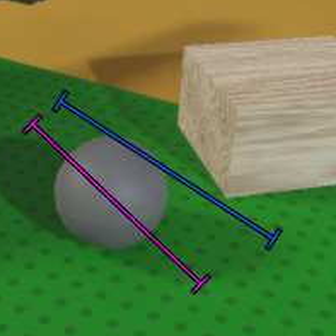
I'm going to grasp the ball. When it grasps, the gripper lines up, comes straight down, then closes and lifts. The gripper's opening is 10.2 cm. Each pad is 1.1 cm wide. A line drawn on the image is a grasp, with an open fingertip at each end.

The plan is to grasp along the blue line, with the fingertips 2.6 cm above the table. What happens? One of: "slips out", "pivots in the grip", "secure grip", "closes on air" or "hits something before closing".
slips out
